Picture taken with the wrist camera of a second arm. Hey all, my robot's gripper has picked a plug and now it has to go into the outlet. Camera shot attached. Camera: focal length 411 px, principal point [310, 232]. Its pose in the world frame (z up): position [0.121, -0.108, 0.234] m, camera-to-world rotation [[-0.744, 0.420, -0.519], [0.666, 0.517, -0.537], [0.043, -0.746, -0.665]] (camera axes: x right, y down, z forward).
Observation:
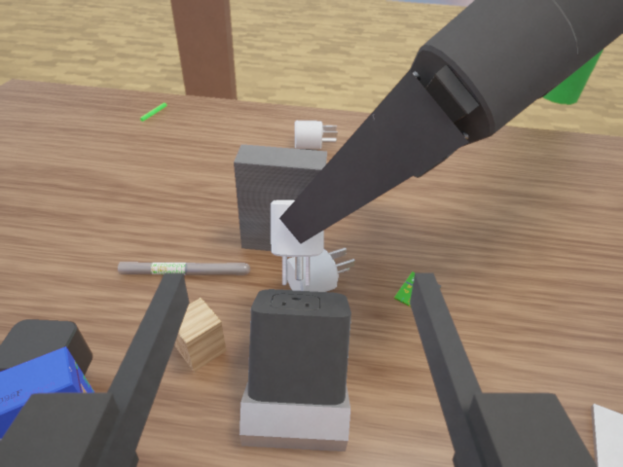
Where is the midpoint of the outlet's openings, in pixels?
[295, 301]

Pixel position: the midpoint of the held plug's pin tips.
[297, 282]

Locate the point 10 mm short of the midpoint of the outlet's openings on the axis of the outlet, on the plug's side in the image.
[296, 283]

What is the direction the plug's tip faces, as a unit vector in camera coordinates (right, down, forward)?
[0.00, 0.99, 0.11]

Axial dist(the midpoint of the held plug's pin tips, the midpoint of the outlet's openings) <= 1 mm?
No

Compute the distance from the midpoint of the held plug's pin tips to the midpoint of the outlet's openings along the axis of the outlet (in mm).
9.6

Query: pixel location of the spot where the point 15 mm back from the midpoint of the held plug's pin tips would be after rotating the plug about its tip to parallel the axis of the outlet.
[299, 256]

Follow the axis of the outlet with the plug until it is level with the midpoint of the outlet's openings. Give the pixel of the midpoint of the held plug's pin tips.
[296, 298]

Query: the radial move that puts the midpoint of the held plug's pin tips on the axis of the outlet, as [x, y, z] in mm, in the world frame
[3.4, 3.1, 3.2]

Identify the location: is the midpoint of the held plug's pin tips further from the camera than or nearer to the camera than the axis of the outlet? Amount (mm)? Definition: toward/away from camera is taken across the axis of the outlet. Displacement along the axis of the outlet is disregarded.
5.6 mm further

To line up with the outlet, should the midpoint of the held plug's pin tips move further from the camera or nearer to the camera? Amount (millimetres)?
5.6 mm nearer

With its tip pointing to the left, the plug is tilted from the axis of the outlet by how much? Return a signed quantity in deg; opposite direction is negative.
-3

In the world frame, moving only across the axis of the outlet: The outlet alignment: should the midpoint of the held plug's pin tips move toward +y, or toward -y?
+y

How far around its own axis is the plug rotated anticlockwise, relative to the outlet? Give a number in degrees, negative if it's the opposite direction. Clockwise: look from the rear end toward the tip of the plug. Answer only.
-6

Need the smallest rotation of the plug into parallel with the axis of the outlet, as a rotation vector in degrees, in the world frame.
[-2, -2, -2]

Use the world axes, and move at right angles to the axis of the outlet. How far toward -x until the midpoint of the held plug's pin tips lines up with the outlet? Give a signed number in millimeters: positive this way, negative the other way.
-3.4
